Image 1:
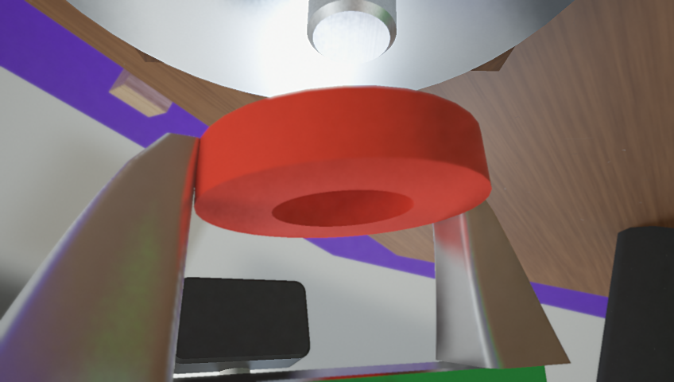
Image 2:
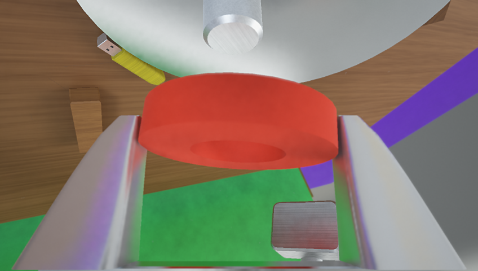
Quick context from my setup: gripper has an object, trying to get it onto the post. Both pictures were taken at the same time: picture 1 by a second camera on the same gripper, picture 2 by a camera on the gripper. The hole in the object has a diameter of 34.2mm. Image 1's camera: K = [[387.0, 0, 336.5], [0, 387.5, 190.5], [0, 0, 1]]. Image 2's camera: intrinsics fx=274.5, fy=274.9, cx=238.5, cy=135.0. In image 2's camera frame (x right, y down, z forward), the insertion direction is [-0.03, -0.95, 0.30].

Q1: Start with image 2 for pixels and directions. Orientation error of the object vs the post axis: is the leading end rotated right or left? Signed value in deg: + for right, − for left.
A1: +5
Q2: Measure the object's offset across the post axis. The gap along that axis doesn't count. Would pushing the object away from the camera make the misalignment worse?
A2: No
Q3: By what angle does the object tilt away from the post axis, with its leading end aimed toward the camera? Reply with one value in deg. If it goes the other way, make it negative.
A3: +1
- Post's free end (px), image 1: (351, 40)
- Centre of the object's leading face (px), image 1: (339, 159)
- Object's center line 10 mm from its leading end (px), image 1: (342, 197)
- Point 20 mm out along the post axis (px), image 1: (349, 103)
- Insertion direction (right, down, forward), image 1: [0.03, -0.95, 0.32]
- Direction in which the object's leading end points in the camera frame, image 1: [-0.06, -0.95, 0.30]
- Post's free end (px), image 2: (233, 39)
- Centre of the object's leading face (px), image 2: (240, 118)
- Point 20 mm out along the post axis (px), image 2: (234, 82)
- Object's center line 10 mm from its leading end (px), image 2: (238, 144)
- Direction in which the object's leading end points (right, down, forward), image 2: [0.06, -0.96, 0.28]
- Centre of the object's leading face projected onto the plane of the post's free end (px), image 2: (236, 36)
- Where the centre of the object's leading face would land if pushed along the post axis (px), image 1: (343, 42)
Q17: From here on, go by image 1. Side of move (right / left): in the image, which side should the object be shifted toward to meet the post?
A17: Right
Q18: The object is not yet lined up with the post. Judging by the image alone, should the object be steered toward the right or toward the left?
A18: Toward the right
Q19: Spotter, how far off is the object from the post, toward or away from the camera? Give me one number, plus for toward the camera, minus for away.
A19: -1.1 mm
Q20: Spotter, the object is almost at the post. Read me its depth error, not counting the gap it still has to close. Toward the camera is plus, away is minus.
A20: -1.1 mm
